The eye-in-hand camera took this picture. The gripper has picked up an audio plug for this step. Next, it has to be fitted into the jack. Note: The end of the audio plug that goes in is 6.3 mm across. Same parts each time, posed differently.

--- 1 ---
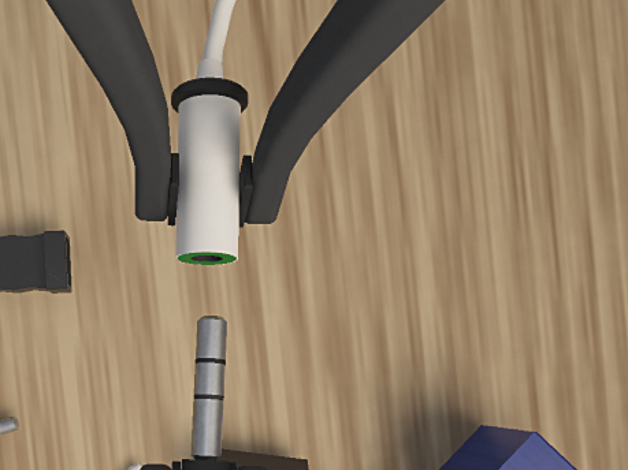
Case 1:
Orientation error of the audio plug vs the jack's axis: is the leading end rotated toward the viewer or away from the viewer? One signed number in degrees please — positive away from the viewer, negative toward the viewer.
2
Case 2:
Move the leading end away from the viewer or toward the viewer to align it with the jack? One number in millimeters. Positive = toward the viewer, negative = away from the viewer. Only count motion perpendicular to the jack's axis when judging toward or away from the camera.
6

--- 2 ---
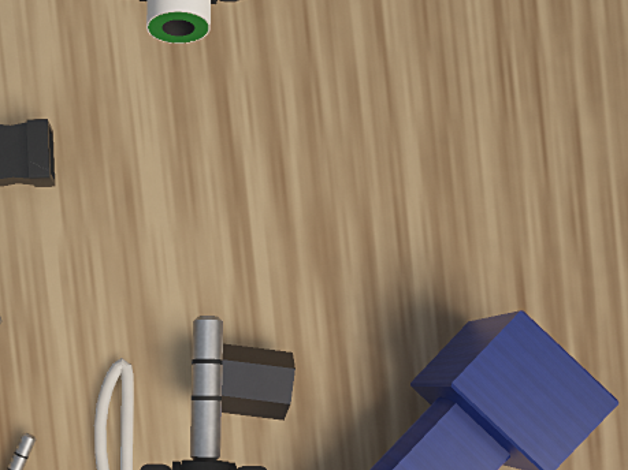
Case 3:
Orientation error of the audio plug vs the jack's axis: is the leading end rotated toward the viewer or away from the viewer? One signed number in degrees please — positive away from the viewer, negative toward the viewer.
0
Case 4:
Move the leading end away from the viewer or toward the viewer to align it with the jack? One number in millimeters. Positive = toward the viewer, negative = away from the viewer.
9

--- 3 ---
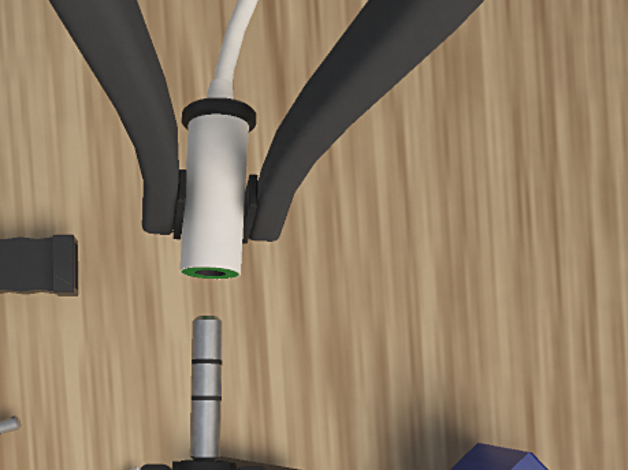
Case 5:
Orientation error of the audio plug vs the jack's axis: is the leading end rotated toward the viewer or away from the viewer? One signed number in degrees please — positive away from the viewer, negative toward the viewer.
0
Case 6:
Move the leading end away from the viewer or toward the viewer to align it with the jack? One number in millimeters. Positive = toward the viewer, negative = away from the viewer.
0

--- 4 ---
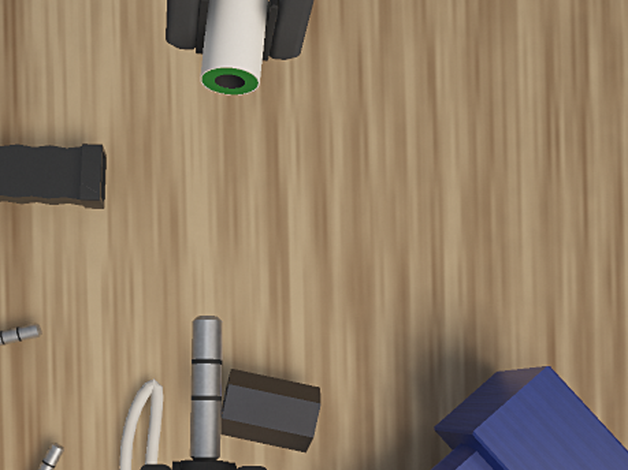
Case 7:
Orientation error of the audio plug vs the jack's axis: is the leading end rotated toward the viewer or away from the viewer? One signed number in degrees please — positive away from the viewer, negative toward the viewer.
-1
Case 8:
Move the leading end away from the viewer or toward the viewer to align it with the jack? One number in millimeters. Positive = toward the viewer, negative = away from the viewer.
-1

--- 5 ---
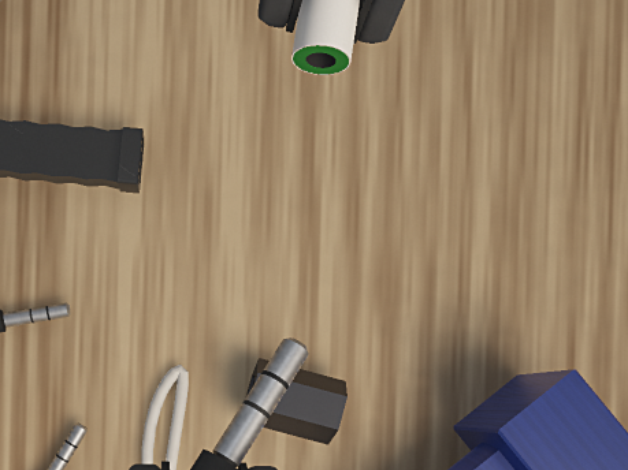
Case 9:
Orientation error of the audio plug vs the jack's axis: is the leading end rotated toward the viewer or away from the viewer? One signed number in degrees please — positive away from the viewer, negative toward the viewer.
9
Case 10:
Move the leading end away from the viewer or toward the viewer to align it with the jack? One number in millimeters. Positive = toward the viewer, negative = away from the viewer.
1

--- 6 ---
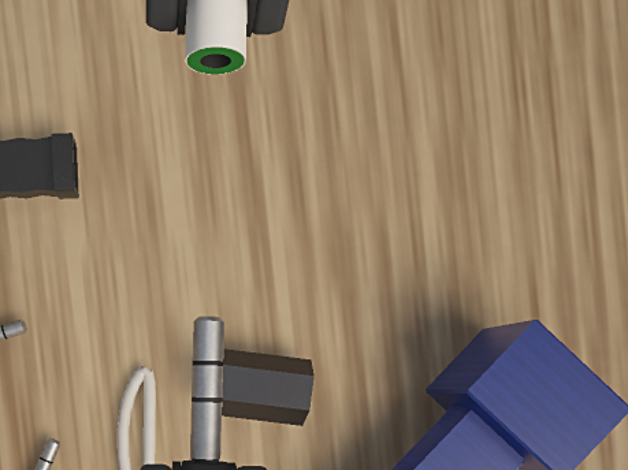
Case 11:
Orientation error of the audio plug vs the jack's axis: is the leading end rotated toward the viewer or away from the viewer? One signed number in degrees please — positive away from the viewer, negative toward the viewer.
-3
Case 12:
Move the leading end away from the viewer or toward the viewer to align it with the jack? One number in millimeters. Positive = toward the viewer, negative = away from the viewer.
-2
